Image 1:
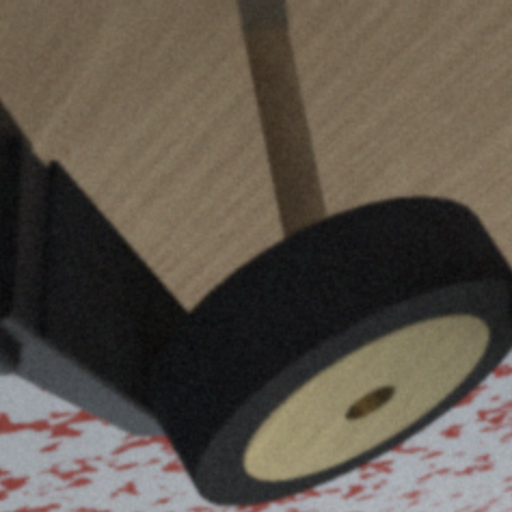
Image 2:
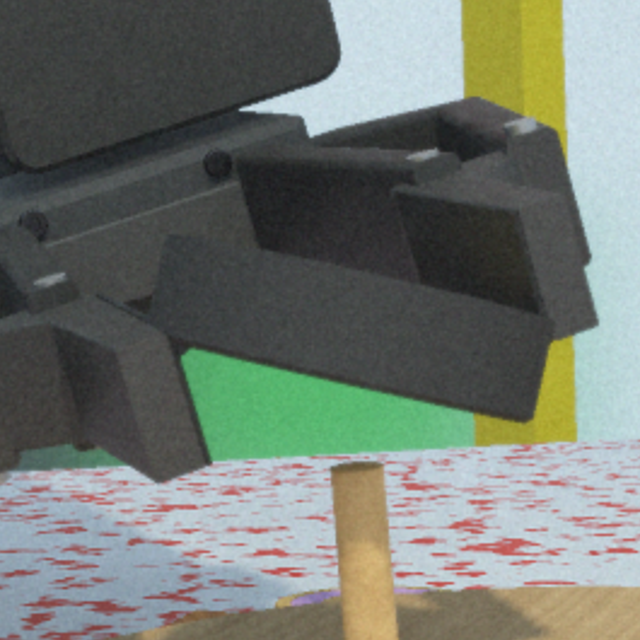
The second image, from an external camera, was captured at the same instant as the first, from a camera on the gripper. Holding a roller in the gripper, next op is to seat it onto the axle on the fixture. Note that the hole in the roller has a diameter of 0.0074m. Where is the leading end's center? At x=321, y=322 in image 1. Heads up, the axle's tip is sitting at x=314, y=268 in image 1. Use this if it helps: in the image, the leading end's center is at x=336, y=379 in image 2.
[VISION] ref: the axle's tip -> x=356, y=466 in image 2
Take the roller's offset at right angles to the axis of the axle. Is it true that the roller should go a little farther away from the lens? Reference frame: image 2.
No
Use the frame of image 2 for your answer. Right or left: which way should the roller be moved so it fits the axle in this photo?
right
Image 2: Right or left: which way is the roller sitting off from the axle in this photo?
left
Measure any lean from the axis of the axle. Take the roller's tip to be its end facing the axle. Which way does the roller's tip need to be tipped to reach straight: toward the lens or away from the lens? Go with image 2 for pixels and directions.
Away from the lens, by 7.9°.
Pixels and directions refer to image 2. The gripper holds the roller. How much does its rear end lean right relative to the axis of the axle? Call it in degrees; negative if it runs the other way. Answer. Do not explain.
17.4
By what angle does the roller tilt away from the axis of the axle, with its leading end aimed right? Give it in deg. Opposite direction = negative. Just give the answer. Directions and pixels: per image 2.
-17.4
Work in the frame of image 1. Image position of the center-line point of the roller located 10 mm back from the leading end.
x=360, y=387
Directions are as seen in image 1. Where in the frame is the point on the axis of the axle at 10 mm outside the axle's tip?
x=328, y=338
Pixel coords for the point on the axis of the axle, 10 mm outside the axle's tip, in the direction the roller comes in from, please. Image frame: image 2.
x=349, y=382
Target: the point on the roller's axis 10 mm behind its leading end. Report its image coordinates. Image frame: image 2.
x=354, y=298
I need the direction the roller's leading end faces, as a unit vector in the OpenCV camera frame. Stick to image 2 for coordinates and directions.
[-0.22, 0.97, -0.04]
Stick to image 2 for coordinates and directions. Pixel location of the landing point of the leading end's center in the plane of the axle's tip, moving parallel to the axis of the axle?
x=342, y=459
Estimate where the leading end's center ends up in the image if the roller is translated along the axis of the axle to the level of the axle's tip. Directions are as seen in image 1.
x=307, y=252
